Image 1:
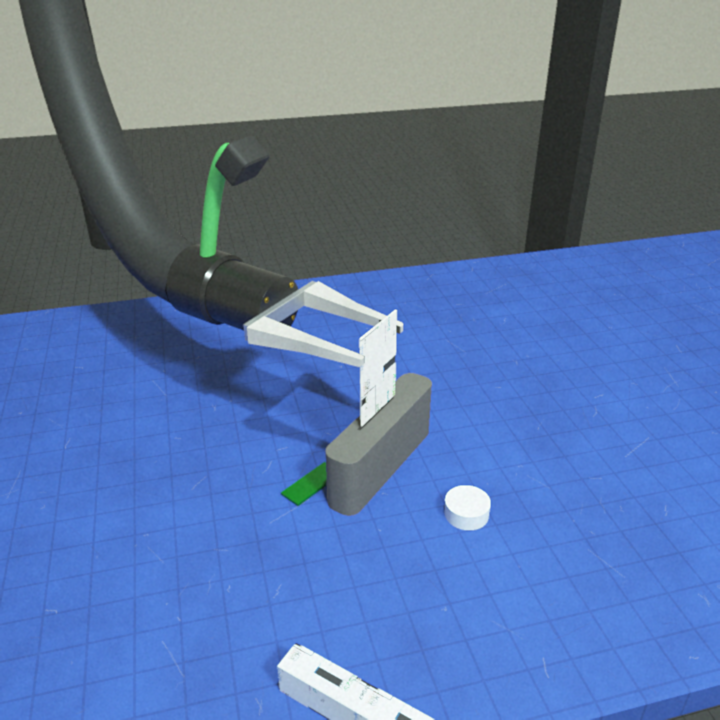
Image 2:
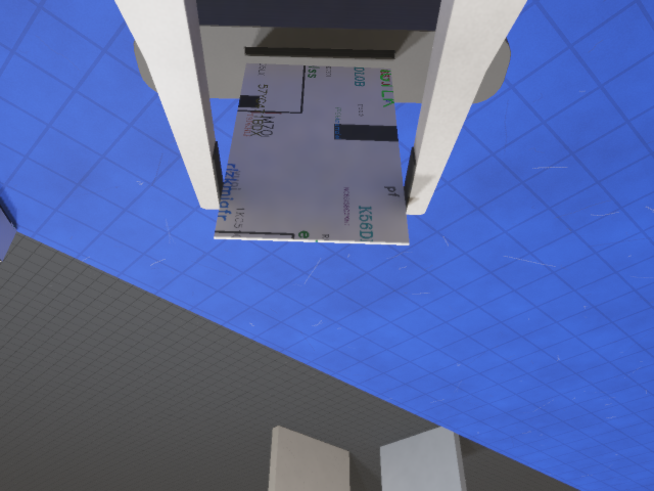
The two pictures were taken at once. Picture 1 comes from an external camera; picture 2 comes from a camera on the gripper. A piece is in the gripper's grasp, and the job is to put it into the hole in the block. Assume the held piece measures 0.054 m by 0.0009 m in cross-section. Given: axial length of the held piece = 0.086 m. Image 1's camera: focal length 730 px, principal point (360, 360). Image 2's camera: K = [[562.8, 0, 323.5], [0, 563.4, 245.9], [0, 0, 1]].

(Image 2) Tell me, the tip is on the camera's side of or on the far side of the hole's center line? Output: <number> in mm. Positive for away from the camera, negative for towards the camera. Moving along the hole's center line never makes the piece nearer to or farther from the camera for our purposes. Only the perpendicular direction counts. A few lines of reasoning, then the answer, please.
Image 2: tip at (318, 66), hole at (320, 53)
Image 1: tip at (378, 409), hole at (375, 412)
Let g be the gap along the axis, d the offset away from image 2's camera, and s the offset to the right in image 2
s ≈ -0.5 mm
In image 2 it looks 4.8 mm out along the axis: 0.52 g + 0.85 d = 4.8
In image 1 it looks 2.4 mm out along the axis: 0.8 g - 0.32 d + 0.51 s = 2.4
Solving: g = 4.5 mm, d = 2.9 mm
Answer: 2.9

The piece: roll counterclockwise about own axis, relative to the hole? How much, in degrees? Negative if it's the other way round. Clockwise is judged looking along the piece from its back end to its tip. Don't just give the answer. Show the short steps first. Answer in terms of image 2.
Across its tip, its midline runs from (250, 63) to (386, 69)
Matched to the hole, that would run from (250, 64) to (386, 68)
So it's rolled about 1° clockwise
Answer: -1

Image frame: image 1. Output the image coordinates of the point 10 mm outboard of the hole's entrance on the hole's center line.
(375, 403)

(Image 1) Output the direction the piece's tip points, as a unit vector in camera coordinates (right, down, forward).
[0.01, 0.84, 0.55]

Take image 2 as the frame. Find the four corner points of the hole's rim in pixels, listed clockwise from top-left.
(244, 47), (395, 50), (394, 58), (245, 55)

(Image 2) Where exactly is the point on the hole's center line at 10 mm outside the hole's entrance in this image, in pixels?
(319, 68)

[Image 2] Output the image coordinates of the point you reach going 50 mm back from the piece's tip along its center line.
(315, 155)

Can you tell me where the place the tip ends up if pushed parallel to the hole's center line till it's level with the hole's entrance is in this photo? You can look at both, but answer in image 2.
(318, 59)

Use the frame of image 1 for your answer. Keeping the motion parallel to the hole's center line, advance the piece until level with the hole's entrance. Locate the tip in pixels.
(378, 414)

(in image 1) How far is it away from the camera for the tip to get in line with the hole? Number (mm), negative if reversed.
1.9

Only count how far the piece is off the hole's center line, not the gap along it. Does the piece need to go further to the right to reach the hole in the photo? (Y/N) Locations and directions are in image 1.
N
